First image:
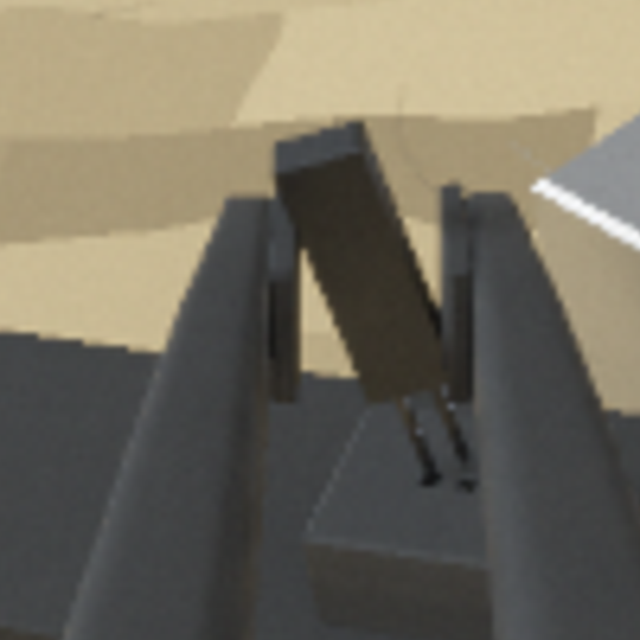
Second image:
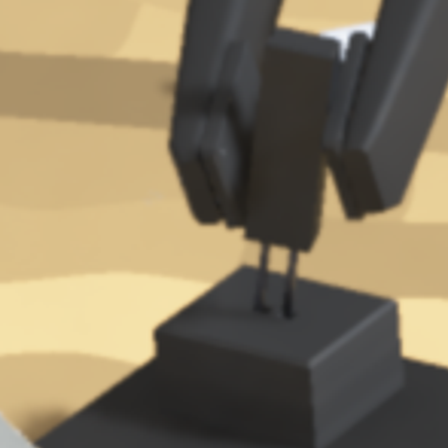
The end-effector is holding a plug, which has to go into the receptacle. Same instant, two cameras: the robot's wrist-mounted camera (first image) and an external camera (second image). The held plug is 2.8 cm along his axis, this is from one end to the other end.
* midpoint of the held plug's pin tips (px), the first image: (448, 465)
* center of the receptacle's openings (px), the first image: (450, 481)
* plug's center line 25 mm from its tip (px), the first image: (329, 177)
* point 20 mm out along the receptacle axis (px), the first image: (412, 257)
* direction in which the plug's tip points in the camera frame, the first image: [0.31, 0.84, 0.44]
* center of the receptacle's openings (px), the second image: (275, 311)
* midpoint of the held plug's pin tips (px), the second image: (272, 312)
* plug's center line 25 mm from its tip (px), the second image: (301, 67)
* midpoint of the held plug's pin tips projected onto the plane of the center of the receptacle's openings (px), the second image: (272, 317)
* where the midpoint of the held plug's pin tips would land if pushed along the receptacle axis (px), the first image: (449, 470)
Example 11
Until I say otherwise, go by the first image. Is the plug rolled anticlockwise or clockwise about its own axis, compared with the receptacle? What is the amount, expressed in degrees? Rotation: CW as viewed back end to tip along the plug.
Unclear from this view: probably between 1° clockwise and 38° anticlockwise. A closer look or another angle would help.
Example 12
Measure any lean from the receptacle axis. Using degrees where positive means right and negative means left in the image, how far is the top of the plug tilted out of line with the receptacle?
-10°
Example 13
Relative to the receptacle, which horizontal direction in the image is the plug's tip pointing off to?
Right
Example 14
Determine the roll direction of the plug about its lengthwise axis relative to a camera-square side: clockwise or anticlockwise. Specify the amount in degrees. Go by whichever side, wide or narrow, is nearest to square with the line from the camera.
Can't tell exactly from this view: somewhere between 25° clockwise and 21° anticlockwise. A closer look or another angle would help.
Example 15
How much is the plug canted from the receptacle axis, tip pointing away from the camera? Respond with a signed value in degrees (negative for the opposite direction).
-5
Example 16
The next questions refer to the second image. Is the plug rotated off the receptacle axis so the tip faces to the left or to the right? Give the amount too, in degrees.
left, 9°
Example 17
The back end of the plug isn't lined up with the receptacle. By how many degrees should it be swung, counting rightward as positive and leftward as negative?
-9°
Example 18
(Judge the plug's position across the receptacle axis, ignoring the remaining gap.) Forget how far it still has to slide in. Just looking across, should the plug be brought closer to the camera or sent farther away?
farther away
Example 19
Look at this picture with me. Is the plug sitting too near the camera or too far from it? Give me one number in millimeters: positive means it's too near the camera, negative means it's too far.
+1.1 mm
